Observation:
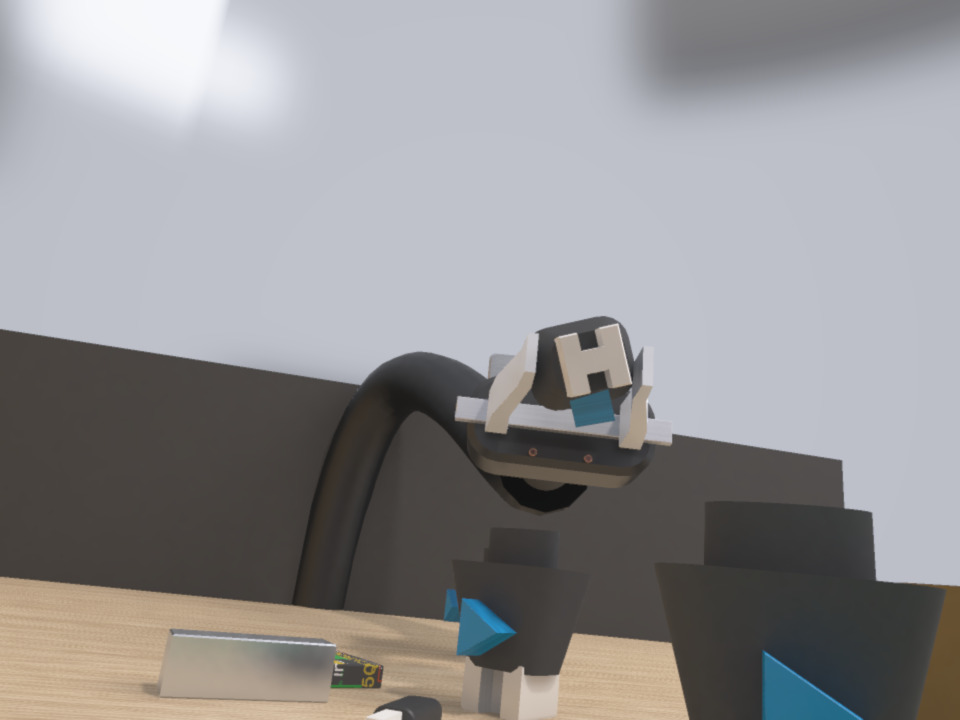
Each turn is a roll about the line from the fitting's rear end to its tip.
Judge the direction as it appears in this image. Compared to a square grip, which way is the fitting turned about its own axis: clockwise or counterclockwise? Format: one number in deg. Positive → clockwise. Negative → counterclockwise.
-19.1
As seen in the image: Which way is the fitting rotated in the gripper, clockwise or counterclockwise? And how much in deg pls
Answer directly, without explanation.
Counterclockwise, 19.1 deg
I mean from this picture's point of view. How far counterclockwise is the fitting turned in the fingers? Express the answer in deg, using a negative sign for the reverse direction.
19.1
